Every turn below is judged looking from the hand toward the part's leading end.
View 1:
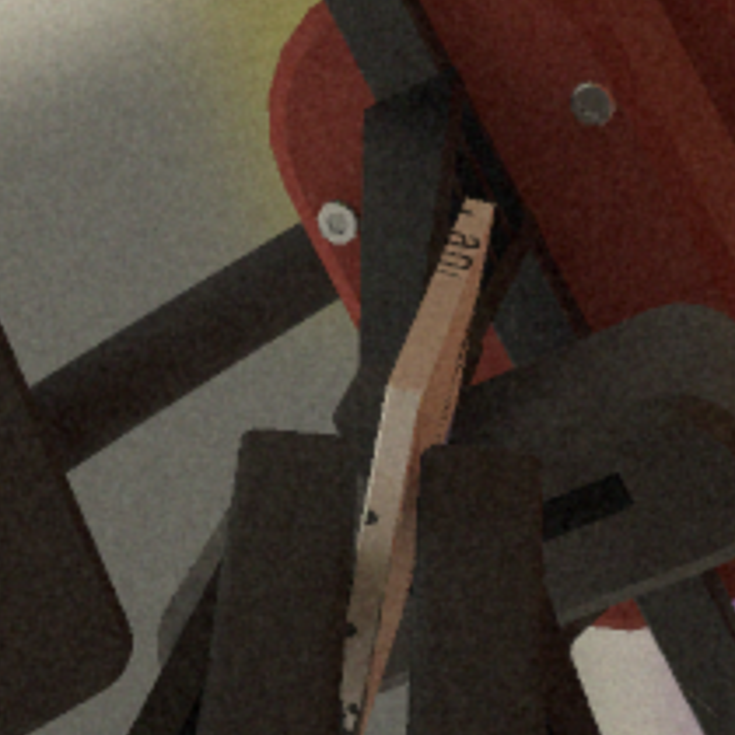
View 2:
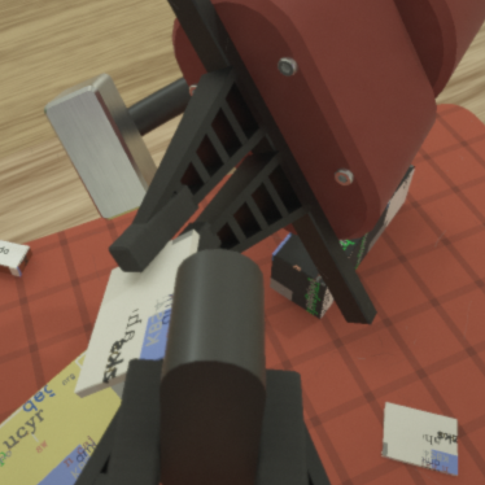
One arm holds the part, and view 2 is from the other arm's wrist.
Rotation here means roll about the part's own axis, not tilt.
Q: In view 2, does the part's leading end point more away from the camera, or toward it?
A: toward

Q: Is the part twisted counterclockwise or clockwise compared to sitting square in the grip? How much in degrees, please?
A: clockwise, 7 degrees

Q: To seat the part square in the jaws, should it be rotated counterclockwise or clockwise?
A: counterclockwise

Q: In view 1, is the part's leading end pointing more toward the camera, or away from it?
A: away
